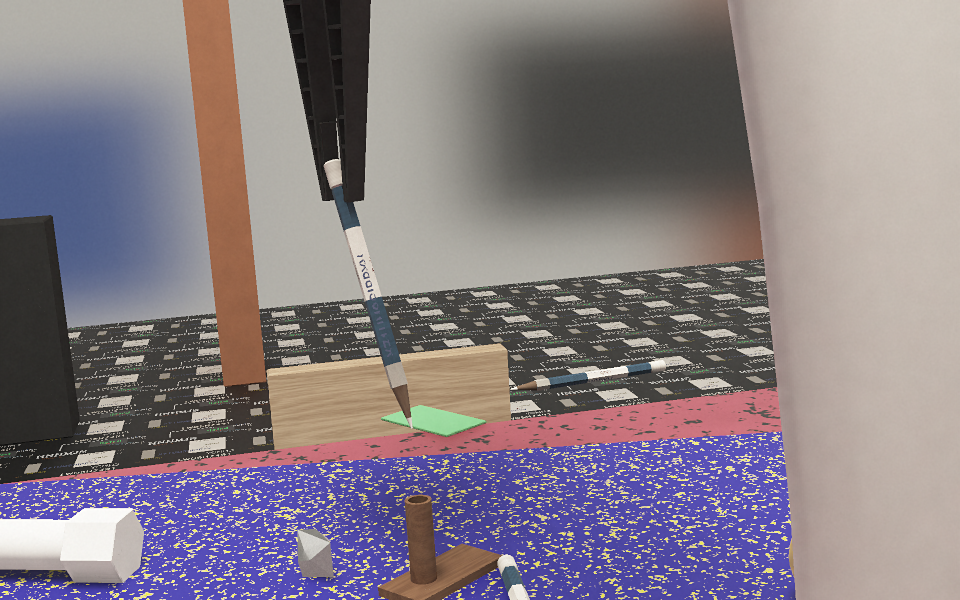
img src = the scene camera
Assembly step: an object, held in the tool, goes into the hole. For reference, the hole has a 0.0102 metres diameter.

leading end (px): [411, 428]
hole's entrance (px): [418, 499]
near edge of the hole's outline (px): [418, 503]
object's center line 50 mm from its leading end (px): [383, 334]
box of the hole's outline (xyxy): [408, 495, 427, 503]
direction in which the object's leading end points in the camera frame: [0.29, 0.95, -0.09]

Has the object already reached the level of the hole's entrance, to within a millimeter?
no
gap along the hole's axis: 38 mm
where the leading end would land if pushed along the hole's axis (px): [417, 499]
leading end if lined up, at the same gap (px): [412, 428]

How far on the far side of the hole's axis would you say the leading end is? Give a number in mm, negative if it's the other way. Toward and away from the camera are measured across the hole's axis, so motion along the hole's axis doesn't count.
1

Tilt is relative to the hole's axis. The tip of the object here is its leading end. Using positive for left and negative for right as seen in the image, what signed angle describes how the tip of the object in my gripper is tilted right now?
-12°

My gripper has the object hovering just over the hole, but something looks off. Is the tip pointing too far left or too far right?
Too far right.

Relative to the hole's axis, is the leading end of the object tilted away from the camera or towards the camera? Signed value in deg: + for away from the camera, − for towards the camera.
-17

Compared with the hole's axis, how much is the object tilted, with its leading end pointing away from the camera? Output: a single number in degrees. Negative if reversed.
-17
